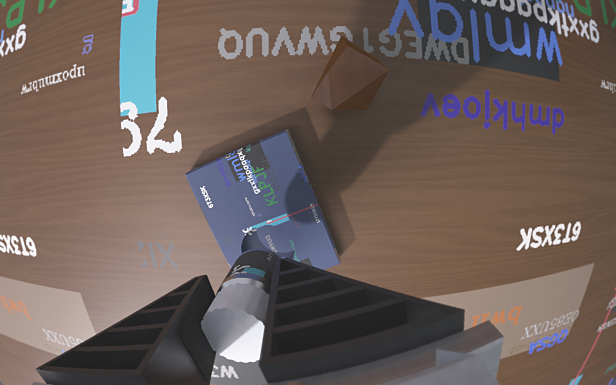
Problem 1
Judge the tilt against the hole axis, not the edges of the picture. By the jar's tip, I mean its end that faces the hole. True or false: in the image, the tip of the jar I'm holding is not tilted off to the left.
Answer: True
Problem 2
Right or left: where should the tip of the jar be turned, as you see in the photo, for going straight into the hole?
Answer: left
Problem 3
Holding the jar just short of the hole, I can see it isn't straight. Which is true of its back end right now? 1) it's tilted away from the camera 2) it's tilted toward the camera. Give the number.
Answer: 1
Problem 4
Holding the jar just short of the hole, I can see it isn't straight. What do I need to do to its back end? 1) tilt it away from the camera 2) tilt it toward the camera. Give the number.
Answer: 2
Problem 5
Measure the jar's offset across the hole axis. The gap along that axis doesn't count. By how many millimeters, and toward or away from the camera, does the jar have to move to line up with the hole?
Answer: 1.4 mm toward the camera.
